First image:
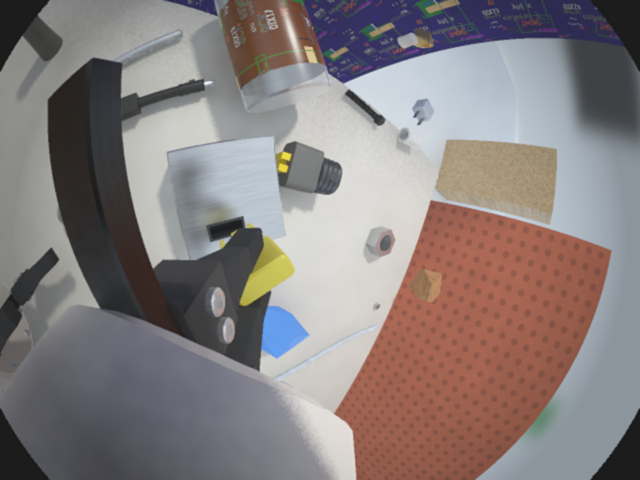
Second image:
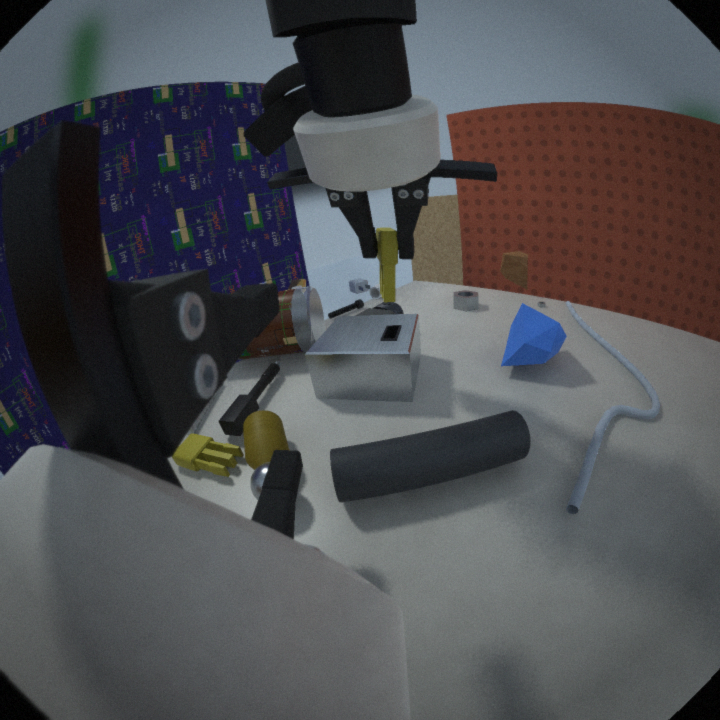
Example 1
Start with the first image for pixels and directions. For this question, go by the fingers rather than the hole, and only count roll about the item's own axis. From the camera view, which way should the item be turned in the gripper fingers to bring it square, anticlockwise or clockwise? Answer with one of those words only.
clockwise
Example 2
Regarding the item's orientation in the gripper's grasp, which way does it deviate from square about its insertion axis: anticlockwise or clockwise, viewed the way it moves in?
Anticlockwise
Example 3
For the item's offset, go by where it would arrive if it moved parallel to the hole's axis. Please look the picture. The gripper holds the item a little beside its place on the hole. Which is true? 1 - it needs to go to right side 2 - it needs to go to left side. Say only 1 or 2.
2
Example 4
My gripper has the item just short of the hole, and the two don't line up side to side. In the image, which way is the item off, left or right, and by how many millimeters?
Right, 2 mm
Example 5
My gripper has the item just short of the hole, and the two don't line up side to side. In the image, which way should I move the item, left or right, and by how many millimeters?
Left, 2 mm
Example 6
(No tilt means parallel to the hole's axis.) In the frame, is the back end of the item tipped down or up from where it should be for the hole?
down
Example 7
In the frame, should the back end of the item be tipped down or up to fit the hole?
up
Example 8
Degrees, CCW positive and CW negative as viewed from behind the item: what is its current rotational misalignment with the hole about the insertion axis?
19°
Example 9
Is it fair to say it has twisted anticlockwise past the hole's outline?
Yes
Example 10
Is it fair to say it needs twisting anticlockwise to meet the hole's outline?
No
